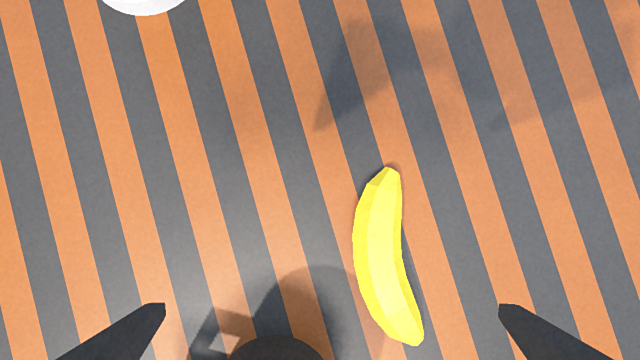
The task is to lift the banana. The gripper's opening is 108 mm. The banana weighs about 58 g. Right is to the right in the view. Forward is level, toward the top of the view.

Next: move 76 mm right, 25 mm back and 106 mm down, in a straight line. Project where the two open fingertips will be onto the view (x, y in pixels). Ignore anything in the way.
[363, 300] and [540, 300]

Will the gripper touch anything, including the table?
No
